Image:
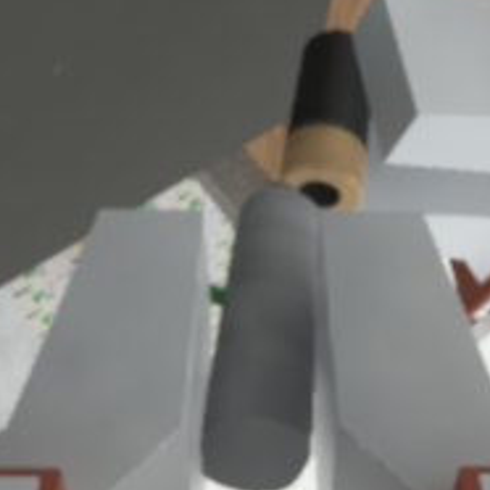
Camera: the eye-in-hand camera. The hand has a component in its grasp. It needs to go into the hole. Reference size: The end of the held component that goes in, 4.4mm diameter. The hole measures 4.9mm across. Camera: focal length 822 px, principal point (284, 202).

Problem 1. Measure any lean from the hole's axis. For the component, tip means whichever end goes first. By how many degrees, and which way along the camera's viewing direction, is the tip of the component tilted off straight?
17° away from the camera
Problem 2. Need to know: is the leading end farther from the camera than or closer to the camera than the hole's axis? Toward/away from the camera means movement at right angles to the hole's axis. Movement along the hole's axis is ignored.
Closer
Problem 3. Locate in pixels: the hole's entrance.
(318, 195)
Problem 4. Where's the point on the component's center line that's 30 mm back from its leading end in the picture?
(258, 406)
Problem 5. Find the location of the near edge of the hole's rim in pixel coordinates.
(321, 182)
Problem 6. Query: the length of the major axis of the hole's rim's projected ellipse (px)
43 px
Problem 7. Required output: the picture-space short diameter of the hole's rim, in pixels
26 px
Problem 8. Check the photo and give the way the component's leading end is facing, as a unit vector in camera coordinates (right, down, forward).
[0.05, -0.58, 0.81]
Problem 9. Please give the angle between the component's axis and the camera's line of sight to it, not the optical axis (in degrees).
35°
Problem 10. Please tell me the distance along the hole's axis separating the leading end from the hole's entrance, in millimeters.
2 mm
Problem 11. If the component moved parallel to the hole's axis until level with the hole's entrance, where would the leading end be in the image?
(282, 181)
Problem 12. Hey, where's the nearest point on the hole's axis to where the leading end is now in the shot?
(316, 209)
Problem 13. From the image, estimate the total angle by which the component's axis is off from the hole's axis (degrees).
18°
